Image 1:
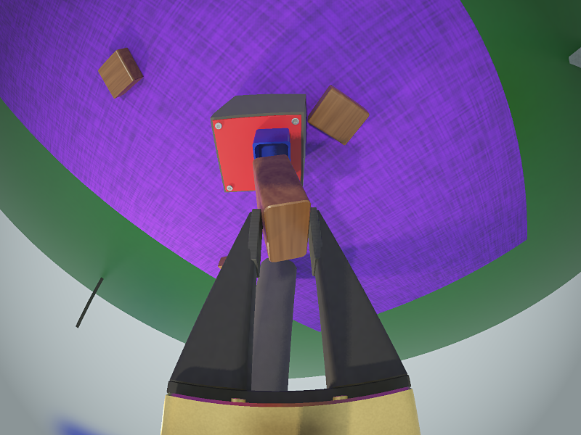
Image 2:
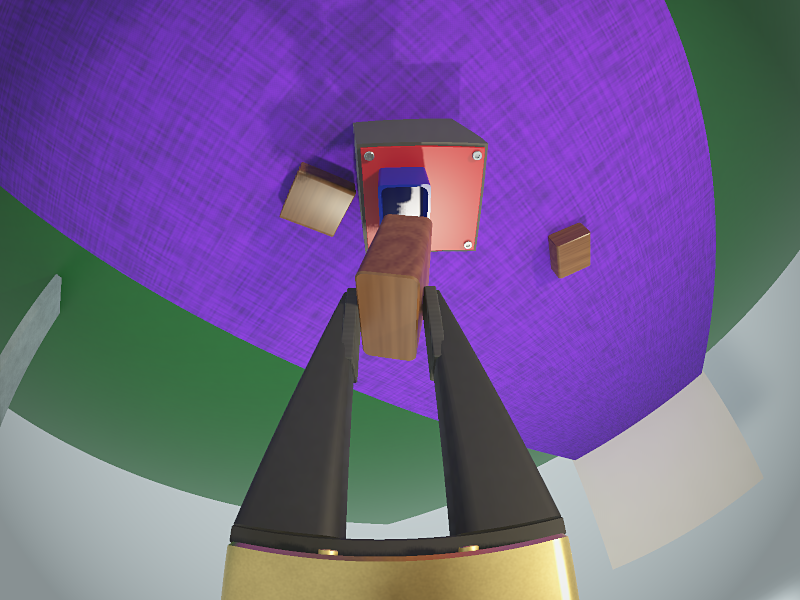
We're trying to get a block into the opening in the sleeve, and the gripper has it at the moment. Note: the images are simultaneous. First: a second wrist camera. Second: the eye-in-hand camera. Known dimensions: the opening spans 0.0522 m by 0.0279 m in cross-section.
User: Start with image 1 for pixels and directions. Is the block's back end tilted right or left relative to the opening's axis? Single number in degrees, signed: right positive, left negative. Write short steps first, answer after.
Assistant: Leading end at (271, 184)
50 mm back along its center line: (286, 231)
If it were straight, that would be at (269, 230)
The difference has a component of 17.1 px right
At about 1.65 px/mm, that's 17.1 / 1.65 = 10.4 mm
Its back end leans asin(10.4 / 50) = 12° that way, so its leading end points left
So: 12

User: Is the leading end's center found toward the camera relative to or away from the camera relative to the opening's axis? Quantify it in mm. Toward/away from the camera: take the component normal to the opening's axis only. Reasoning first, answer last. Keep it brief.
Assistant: Image 1: leading end at (271, 184), opening at (273, 171)
Image 2: leading end at (407, 255), opening at (404, 225)
Let g be the gap along the axis, d the offset away from image 1's camera, and s the offset to the right in image 1
s ≈ -0.4 mm
In image 1 it looks 10.3 mm out along the axis: 0.51 g + 0.86 d = 10.3
In image 2 it looks 16.7 mm out along the axis: 0.49 g - 0.86 d - 0.15 s = 16.7
Solving: g = 26.9 mm, d = -4.0 mm
So: Toward, 4.0 mm

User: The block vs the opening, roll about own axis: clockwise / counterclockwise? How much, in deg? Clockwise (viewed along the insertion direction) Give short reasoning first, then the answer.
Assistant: Across its leading end, its midline runs from (255, 186) to (287, 182)
Matched to the opening, that would run from (255, 187) to (287, 182)
So it's rolled about 1° clockwise
So: Clockwise, 1°

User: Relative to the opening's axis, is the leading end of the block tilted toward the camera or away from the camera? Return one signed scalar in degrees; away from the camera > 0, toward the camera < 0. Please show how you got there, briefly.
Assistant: Leading end at (271, 184)
50 mm back along its center line: (286, 231)
If it were straight, that would be at (269, 230)
The difference has a component of 0.7 px away from the camera
At about 1.16 px/mm, that's 0.7 / 1.16 = 0.6 mm
Its back end leans asin(0.6 / 50) = 1° that way, so its leading end points toward the camera
So: -1
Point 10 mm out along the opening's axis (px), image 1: (272, 177)
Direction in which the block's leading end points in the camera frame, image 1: [-0.23, -0.66, 0.71]
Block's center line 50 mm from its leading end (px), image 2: (389, 316)
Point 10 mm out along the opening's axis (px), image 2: (405, 234)
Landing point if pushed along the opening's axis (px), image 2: (404, 231)
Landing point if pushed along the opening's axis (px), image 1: (272, 167)

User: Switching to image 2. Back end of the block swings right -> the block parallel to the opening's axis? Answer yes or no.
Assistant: Yes

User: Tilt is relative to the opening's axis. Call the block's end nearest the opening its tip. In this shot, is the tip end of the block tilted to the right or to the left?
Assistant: It's tilted to the right.
